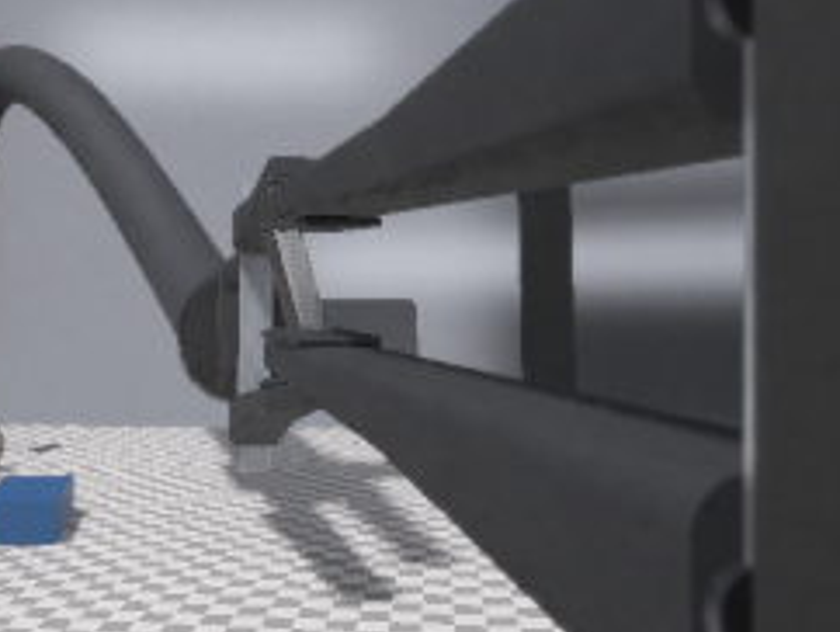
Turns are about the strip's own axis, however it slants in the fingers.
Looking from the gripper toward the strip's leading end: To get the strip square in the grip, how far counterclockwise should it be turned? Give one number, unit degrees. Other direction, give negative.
-16
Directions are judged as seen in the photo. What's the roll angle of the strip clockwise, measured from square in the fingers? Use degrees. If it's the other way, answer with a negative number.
-16
